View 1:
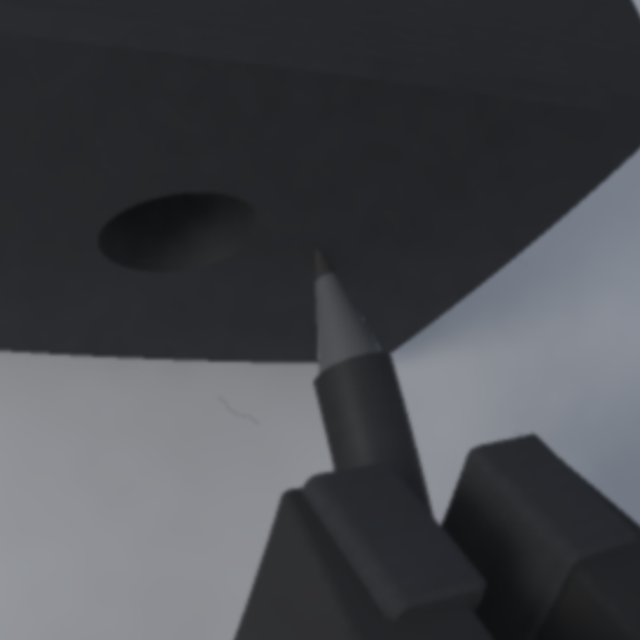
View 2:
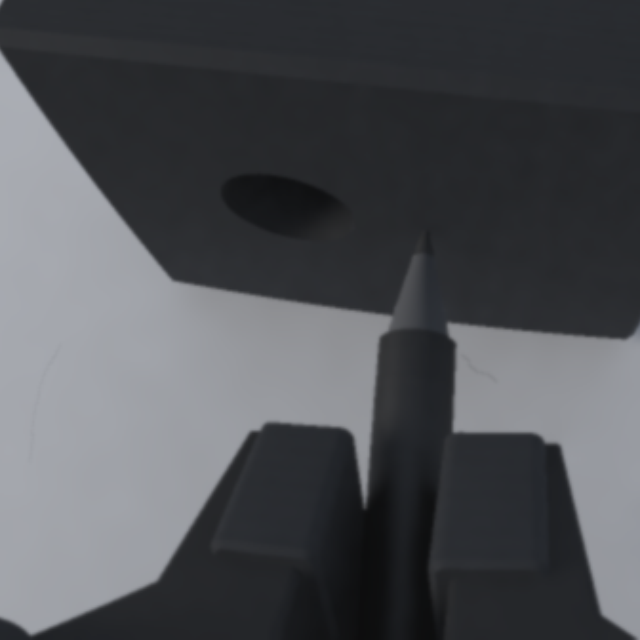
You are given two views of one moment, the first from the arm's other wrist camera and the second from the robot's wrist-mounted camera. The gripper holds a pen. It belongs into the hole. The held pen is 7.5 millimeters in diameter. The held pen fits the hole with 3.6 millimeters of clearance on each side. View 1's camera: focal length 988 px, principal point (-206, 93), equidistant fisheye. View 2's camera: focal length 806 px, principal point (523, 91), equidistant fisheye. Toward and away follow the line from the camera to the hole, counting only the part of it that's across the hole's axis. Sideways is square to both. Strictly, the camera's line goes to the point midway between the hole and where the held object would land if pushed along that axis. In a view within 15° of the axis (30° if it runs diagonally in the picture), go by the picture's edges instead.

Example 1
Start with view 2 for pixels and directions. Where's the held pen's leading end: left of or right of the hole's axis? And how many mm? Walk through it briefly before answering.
Leading end at (425, 232), hole at (287, 209)
Gap along the axis ≈ 0.2 mm
Pushed straight in, it lands at (426, 230)
Its miss has a component of 140.4 px right
Scale that way ≈ 9.56 px/mm
Offset = 140.4 / 9.56 = 14.7 mm
So: 14.7 mm right
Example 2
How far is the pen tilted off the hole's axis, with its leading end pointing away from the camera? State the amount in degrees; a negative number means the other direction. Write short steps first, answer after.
If it were straight, the pen would be seen about 65° from end-on
It's seen about 60° from end-on
Its rear end leans 65 - 60 = 5° towards the camera, so its leading end points away from the camera
So: 5
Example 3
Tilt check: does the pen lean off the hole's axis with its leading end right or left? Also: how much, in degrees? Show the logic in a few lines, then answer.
Leading end at (425, 232)
30 mm back along its center line: (407, 523)
If it were straight, that would be at (381, 523)
The difference has a component of 22.3 px right
At about 11.21 px/mm, that's 22.3 / 11.21 = 2.0 mm
Its rear end leans asin(2.0 / 30) = 4° that way, so its leading end points left
So: 4° left
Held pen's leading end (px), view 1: (317, 250)
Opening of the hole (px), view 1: (179, 235)
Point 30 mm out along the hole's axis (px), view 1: (205, 577)
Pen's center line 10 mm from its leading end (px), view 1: (346, 346)
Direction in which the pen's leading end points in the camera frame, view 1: [0.00, -0.77, 0.64]
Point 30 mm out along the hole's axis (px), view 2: (223, 491)
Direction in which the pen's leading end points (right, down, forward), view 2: [0.00, -0.77, 0.64]
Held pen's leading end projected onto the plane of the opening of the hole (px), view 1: (317, 248)
